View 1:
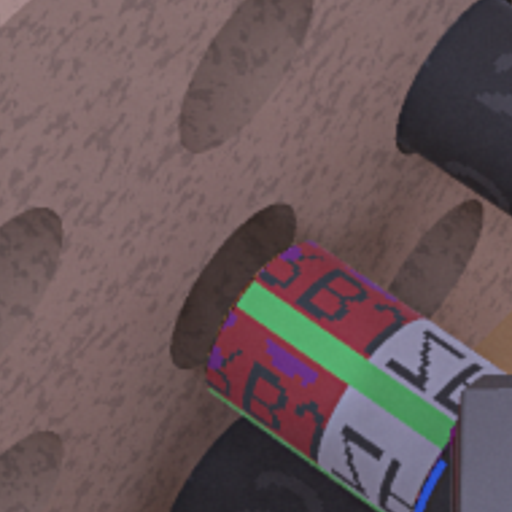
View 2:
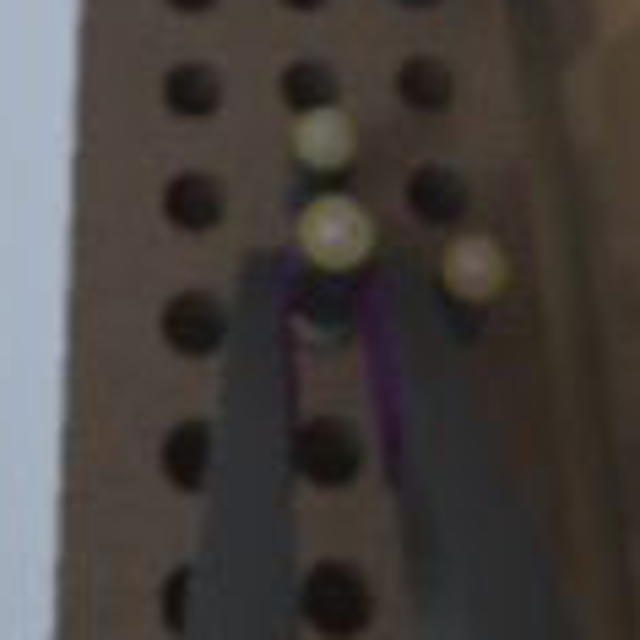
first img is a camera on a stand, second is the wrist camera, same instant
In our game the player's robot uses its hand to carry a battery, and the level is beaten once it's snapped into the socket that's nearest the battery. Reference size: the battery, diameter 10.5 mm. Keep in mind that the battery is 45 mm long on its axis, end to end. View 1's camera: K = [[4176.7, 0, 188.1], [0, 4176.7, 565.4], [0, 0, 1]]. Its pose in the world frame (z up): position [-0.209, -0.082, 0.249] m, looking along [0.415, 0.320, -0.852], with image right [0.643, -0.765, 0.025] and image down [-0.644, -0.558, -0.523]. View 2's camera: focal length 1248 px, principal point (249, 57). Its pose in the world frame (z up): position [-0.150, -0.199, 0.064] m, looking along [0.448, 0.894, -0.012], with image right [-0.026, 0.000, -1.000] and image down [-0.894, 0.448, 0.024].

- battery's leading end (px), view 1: (259, 315)
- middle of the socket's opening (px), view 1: (233, 286)
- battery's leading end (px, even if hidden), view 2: (317, 321)
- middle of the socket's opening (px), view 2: (323, 318)
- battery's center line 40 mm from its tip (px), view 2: (333, 242)
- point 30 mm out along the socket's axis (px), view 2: (334, 263)
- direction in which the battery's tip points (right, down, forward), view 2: [0.00, 0.45, 0.89]
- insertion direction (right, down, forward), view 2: [0.00, 0.45, 0.89]
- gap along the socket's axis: 3 mm
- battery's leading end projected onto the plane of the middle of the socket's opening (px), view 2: (317, 326)
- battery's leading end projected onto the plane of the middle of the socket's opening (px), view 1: (221, 288)

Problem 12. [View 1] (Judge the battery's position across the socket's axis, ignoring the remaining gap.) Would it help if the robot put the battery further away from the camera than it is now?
Yes
